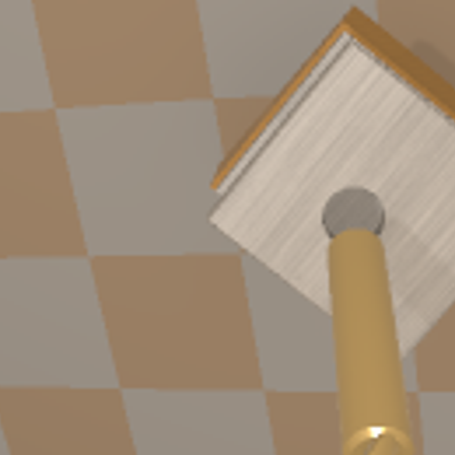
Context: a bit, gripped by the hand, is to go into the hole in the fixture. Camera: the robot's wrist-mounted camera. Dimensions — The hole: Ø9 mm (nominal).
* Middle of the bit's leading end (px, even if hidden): [355, 250]
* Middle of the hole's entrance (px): [354, 217]
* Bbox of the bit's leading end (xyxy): [332, 230, 378, 269]
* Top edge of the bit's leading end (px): [356, 230]
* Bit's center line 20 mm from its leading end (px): [365, 337]
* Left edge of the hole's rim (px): [322, 217]
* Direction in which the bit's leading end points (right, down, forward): [-0.02, -0.54, 0.84]
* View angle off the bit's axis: 32°
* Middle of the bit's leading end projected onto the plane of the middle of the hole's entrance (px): [352, 234]
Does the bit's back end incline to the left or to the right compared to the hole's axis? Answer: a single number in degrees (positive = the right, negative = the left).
+1
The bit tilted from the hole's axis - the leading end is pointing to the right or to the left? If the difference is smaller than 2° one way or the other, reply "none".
none
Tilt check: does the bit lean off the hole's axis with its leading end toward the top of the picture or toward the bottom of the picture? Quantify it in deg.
19° up
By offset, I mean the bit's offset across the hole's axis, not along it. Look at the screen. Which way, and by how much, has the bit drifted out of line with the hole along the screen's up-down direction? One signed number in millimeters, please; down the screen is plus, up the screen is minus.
+2 mm
